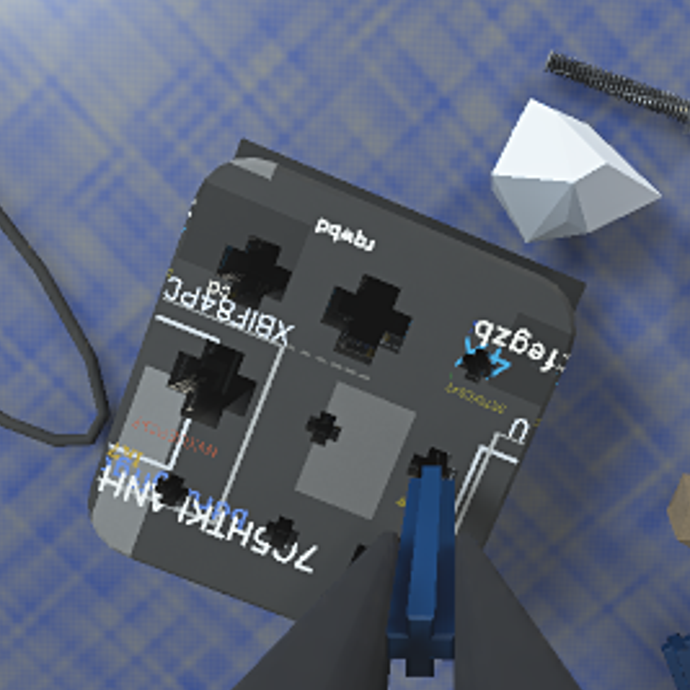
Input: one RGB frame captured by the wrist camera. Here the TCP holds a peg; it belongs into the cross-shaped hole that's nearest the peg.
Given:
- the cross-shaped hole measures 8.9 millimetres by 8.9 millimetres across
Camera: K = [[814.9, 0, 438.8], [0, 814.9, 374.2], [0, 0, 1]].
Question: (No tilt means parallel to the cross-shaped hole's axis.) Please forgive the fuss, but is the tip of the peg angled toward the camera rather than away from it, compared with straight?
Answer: Yes
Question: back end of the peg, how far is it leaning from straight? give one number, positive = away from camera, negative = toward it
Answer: +4°
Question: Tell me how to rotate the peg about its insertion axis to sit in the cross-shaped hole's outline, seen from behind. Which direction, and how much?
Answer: Clockwise, 22 degrees
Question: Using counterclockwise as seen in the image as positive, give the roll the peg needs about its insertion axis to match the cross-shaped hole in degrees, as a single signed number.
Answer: -22
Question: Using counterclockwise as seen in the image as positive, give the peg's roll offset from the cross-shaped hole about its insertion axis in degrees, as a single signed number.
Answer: 22
